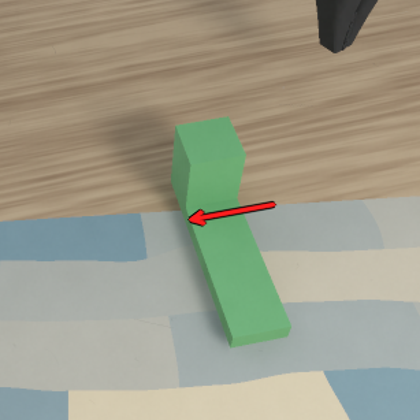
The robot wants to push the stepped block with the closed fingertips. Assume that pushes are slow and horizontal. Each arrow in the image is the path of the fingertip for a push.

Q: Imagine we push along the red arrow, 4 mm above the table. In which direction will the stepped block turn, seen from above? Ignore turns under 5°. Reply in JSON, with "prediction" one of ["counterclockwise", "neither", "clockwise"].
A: {"prediction": "counterclockwise"}
